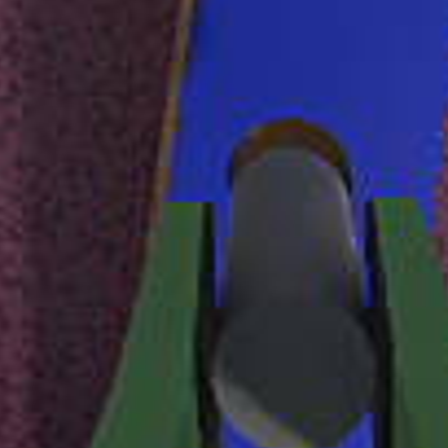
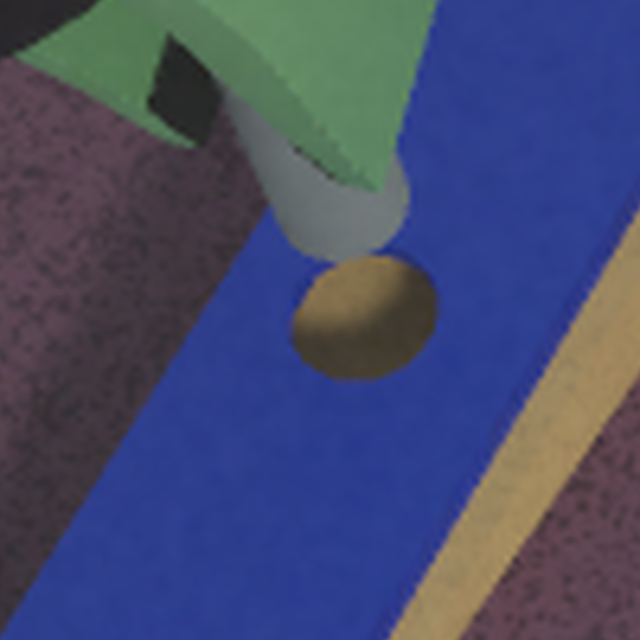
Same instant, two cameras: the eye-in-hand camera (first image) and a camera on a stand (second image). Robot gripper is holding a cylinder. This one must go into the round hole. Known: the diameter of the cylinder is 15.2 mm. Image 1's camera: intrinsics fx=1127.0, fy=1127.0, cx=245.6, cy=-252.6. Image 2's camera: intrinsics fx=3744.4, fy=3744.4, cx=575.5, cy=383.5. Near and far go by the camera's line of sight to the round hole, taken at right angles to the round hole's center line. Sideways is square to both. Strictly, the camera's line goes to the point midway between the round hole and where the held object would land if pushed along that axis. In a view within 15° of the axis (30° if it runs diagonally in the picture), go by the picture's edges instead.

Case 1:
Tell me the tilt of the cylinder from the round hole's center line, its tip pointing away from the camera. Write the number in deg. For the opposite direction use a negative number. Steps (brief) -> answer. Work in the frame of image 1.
If it were straight, the cylinder would be seen about 21° from end-on
It's seen about 22° from end-on
Its rear end leans 22 - 21 = 1° away from the camera, so its tip points towards the camera
Answer: -1
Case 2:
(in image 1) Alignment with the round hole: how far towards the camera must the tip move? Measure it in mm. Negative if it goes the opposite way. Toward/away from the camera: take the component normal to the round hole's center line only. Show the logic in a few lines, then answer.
Image 1: tip at [288, 208], round hole at [288, 180]
Image 2: tip at [342, 200], round hole at [362, 312]
Let g be the gap along the axis, d the offset away from image 1's camera, and s the offset to the right in image 1
s ≈ 0.0 mm
In image 1 it looks 3.2 mm out along the axis: 0.34 g + 0.94 d = 3.2
In image 2 it looks 12.5 mm out along the axis: 0.47 g - 0.68 d - 0.56 s = 12.5
Solving: g = 20.7 mm, d = -4.1 mm
Answer: -4.1
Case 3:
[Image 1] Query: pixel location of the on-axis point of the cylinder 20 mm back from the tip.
[290, 283]
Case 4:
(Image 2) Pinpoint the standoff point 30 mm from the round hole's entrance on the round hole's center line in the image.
[314, 191]
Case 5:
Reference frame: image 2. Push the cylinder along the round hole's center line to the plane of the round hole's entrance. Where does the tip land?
[373, 282]
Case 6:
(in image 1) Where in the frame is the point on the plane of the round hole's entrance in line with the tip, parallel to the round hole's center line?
[286, 152]
